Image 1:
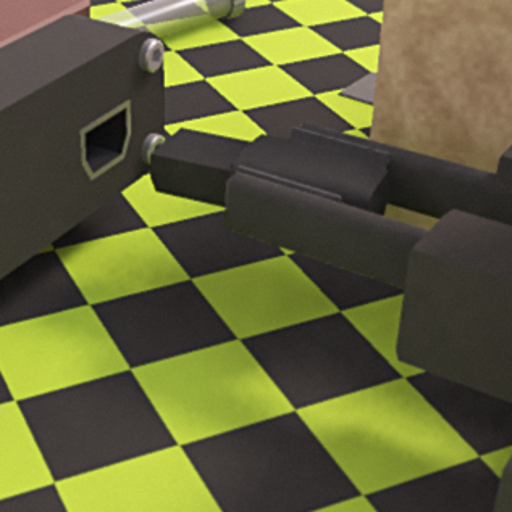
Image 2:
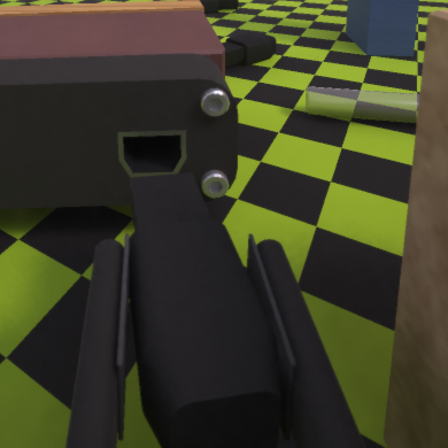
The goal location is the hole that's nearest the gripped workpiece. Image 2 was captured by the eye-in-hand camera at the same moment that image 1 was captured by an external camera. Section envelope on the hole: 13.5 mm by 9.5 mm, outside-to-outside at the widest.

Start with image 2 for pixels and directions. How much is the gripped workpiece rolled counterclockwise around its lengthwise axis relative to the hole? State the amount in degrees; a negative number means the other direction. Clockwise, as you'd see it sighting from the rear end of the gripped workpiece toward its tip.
-2
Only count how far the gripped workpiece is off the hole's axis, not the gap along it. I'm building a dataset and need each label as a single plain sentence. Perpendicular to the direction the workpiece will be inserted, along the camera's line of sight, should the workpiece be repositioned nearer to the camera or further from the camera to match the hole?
It should be repositioned nearer to the camera.
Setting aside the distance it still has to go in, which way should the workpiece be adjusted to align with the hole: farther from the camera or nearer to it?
Nearer
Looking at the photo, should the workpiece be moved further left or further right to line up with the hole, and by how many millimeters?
Further left, 1.5 mm
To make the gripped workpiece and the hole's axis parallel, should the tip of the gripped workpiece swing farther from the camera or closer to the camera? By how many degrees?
Closer, 1°
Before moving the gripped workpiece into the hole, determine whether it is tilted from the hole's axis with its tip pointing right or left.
Left
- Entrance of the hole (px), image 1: [106, 142]
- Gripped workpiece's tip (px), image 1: [165, 161]
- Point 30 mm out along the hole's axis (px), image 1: [240, 183]
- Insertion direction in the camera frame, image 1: [-0.81, -0.30, 0.50]
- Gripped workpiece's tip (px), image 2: [160, 193]
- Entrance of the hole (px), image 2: [152, 154]
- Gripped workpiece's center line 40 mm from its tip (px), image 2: [222, 420]
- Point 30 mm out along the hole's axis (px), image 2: [155, 257]
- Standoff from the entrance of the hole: 12.6 mm
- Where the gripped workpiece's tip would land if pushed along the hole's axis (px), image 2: [158, 158]
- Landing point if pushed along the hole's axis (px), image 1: [111, 144]
